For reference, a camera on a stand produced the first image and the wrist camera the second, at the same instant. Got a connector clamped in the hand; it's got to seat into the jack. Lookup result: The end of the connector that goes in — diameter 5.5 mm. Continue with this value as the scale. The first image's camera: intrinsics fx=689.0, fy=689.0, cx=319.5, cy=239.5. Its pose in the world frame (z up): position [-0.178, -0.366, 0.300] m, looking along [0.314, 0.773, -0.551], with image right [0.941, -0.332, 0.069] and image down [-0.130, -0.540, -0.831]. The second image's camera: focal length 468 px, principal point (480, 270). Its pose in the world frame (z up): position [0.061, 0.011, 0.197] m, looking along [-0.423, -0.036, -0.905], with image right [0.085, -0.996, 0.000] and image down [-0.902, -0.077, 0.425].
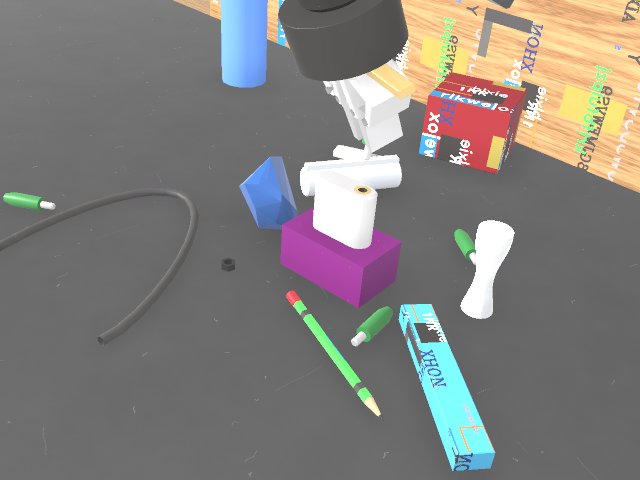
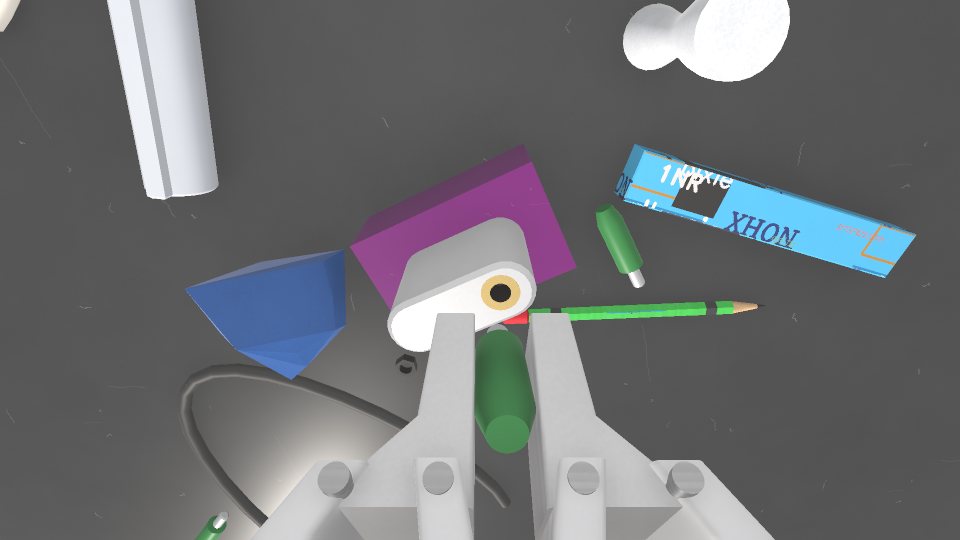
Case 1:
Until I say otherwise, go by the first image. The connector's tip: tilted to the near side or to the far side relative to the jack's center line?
Near side
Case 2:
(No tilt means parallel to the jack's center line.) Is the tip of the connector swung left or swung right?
It's swung left.
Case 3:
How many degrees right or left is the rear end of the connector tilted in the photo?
9° right.
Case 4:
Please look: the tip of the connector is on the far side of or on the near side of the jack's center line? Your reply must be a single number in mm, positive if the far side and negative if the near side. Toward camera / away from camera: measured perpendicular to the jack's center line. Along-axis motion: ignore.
1.7
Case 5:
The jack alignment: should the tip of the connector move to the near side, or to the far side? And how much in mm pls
1.7 mm to the near side
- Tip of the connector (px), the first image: (365, 158)
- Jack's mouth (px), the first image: (362, 190)
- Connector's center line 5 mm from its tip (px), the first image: (367, 152)
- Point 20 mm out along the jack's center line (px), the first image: (365, 163)
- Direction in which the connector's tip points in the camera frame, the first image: [-0.23, 0.85, 0.48]
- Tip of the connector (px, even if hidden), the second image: (497, 333)
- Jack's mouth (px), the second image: (500, 292)
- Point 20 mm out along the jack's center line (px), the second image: (503, 329)
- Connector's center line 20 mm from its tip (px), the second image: (501, 370)
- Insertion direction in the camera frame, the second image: [0.00, -0.42, 0.91]
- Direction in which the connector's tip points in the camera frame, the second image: [0.00, -0.26, 0.97]
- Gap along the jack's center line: 22.4 mm
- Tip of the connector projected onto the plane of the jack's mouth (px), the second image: (494, 291)
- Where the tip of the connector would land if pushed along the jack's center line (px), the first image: (362, 188)
